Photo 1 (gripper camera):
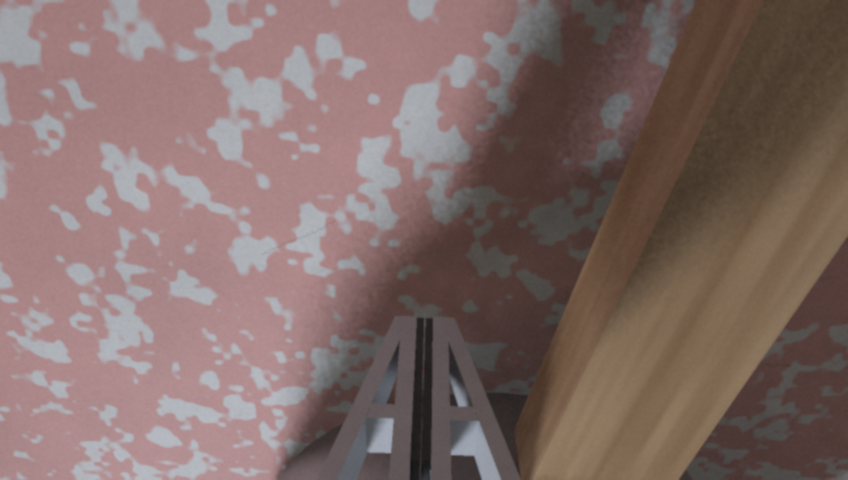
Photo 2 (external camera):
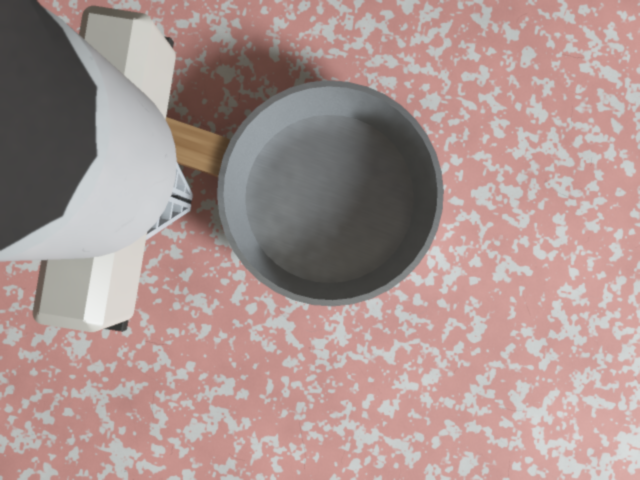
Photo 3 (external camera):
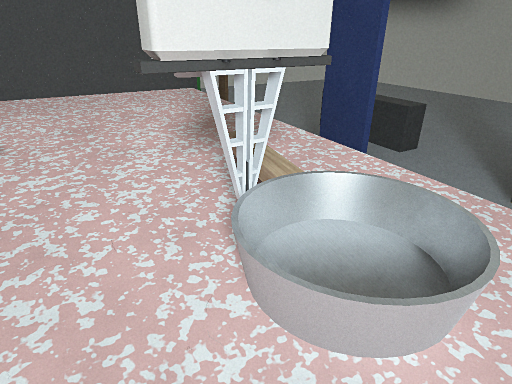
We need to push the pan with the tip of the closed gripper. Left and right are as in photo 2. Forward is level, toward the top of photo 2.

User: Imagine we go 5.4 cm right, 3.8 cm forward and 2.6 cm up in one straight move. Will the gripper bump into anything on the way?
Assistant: Yes
